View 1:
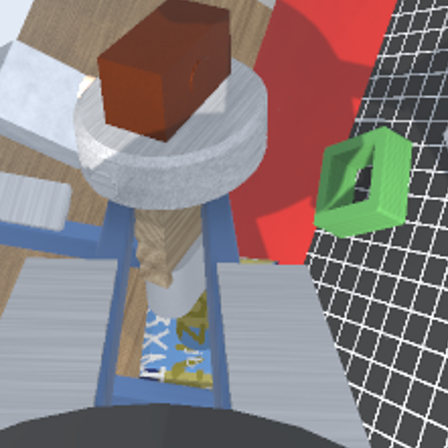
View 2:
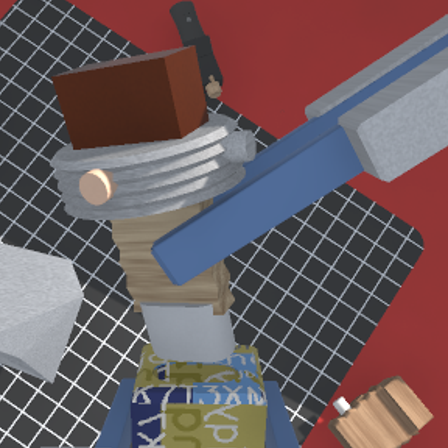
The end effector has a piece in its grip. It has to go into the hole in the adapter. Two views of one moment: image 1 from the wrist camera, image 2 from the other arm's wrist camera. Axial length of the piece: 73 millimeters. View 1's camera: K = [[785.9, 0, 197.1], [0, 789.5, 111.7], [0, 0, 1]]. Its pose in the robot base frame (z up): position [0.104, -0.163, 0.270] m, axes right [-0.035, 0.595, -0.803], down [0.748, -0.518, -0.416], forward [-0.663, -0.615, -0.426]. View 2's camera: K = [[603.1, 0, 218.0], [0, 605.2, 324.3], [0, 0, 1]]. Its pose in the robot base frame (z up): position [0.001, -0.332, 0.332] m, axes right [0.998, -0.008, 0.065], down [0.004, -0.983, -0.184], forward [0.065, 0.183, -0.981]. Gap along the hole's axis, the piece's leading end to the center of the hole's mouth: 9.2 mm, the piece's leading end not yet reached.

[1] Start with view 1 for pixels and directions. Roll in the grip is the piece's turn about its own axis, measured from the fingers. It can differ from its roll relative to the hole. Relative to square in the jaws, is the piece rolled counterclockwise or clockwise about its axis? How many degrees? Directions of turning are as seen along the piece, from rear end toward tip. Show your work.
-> Across its tip, its midline runs from (165, 278) to (202, 293)
Square in the fingers, that would run from (162, 286) to (204, 284)
So it's rolled about 29° clockwise
Final answer: 29° clockwise
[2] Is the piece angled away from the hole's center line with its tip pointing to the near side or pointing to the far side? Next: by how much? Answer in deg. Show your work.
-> Tip at (183, 285)
50 mm back along its center line: (172, 124)
If it were straight, that would be at (191, 163)
The difference has a component of 41.0 px to the far side
At about 3.72 px/mm, that's 41.0 / 3.72 = 11.0 mm
Its rear end leans asin(11.0 / 50) = 13° that way, so its tip points to the near side
Final answer: 13° to the near side
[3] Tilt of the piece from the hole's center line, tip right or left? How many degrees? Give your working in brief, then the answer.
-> Tip at (183, 285)
50 mm back along its center line: (172, 124)
If it were straight, that would be at (191, 163)
The difference has a component of 23.3 px left
At about 4.77 px/mm, that's 23.3 / 4.77 = 4.9 mm
Its rear end leans asin(4.9 / 50) = 6° that way, so its tip points right
Final answer: 6° right
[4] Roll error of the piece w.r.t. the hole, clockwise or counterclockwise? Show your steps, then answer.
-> Across its tip, its midline runs from (165, 278) to (202, 293)
Matched to the hole, that would run from (162, 284) to (204, 286)
So it's rolled about 25° clockwise
Final answer: clockwise
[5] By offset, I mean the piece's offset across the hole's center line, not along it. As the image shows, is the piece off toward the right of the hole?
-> No
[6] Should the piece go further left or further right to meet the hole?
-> right
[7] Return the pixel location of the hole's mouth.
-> (201, 306)
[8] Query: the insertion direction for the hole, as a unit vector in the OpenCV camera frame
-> [-0.05, 0.66, 0.75]
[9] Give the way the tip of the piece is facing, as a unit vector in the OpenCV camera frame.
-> [0.04, 0.81, 0.58]
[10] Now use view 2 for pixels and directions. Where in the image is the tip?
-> (194, 350)
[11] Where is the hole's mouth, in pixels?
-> (195, 372)
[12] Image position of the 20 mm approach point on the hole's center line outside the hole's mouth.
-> (196, 305)
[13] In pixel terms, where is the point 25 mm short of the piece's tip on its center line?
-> (173, 265)
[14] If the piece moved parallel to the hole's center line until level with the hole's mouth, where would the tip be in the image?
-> (194, 380)
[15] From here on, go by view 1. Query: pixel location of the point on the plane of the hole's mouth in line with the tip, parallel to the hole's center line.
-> (182, 303)
